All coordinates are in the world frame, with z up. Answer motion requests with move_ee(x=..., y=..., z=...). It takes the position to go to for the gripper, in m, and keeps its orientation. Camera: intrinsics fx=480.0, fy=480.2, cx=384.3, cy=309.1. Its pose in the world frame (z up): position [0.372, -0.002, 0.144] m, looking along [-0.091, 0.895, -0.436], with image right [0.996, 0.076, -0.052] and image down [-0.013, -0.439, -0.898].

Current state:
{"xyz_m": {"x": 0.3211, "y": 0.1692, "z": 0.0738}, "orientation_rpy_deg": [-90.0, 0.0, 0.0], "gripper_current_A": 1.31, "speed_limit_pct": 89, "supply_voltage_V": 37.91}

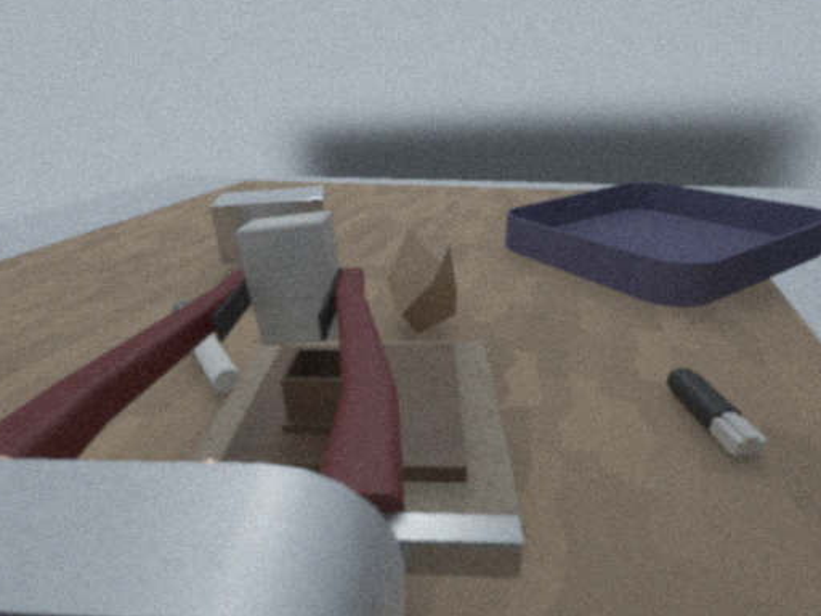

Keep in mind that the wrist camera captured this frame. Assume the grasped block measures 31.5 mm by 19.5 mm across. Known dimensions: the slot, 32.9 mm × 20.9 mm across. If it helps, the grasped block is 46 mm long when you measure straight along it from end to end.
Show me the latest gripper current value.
1.31 A

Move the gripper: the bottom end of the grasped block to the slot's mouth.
move_ee(x=0.3302, y=0.1663, z=0.0616)

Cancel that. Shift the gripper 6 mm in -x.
move_ee(x=0.3151, y=0.1692, z=0.0738)
